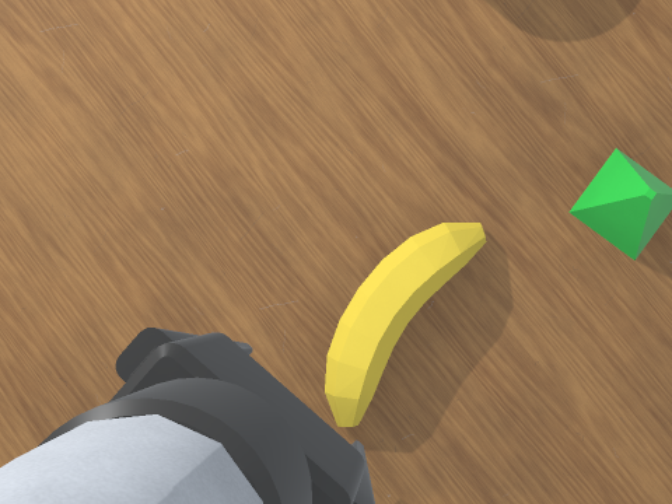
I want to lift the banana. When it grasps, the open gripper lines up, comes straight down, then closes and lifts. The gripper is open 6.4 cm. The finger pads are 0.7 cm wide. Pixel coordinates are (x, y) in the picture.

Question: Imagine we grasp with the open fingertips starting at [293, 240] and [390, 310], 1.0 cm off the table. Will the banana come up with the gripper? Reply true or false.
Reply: false
